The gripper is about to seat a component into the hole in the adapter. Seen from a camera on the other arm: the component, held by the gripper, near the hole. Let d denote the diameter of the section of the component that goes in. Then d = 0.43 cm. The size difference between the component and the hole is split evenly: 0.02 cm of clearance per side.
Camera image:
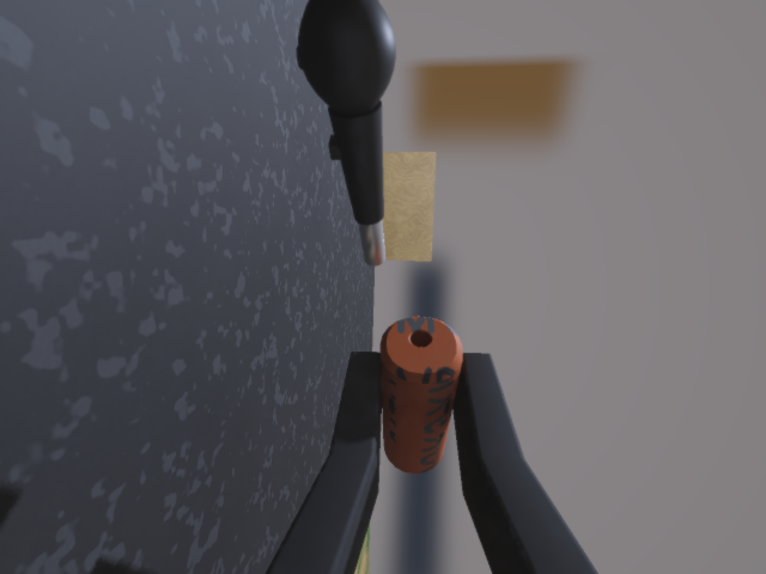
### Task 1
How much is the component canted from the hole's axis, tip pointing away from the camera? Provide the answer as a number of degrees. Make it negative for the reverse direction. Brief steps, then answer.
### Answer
Tip at x=374, y=258
30 mm back along its center line: x=354, y=101
If it were straight, that would be at x=367, y=92
The difference has a component of 7.7 px toward the camera
At about 2.16 px/mm, that's 7.7 / 2.16 = 3.6 mm
Its tail end leans asin(3.6 / 30) = 7° that way, so its tip points away from the camera
Answer: 7
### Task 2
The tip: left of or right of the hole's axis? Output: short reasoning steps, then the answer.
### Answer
Tip at x=374, y=258, hole at x=420, y=338
Gap along the axis ≈ 19.0 mm
Pushed straight in, it lands at x=377, y=323
Its miss has a component of 43.1 px left
Scale that way ≈ 4.41 px/mm
Offset = 43.1 / 4.41 = 9.8 mm
Answer: left
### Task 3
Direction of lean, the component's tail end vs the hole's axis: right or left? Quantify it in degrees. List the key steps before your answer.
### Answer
Tip at x=374, y=258
30 mm back along its center line: x=354, y=101
If it were straight, that would be at x=367, y=92
The difference has a component of 11.5 px left
At about 7.14 px/mm, that's 11.5 / 7.14 = 1.6 mm
Its tail end leans asin(1.6 / 30) = 3° that way, so its tip points right
Answer: left, 3 deg
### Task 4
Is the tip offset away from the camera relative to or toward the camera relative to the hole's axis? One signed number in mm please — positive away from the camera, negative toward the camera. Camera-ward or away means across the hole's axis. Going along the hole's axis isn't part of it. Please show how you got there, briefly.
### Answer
Tip at x=374, y=258, hole at x=420, y=338
Gap along the axis ≈ 19.0 mm
Pushed straight in, it lands at x=377, y=323
Its miss has a component of 13.9 px away from the camera
Scale that way ≈ 3.34 px/mm
Offset = 13.9 / 3.34 = 4.2 mm
Answer: 4.2
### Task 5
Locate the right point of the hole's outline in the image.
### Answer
x=431, y=338
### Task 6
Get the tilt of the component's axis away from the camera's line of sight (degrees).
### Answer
46 deg
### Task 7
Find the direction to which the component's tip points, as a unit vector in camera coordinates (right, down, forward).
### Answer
[0.08, 0.66, 0.75]
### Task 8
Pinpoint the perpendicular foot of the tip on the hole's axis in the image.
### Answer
x=425, y=273
